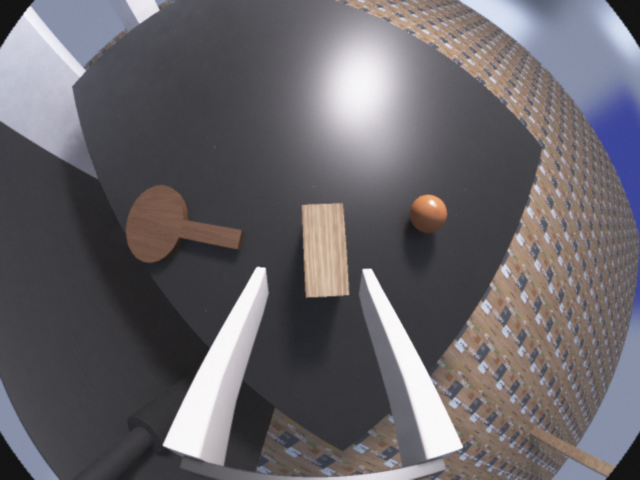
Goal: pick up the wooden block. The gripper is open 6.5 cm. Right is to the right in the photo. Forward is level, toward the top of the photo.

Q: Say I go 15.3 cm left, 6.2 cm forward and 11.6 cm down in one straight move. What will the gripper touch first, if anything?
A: Nothing
